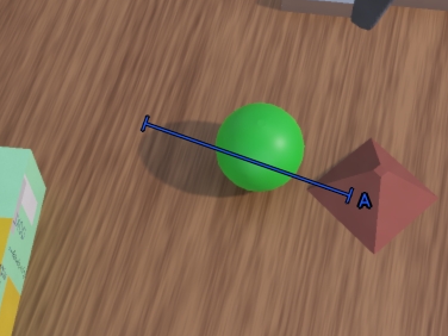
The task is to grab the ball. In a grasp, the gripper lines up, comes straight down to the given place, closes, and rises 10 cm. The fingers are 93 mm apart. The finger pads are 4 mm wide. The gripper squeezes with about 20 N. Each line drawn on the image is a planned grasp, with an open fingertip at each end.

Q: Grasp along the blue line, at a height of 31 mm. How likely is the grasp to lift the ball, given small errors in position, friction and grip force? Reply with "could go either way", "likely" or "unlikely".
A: unlikely
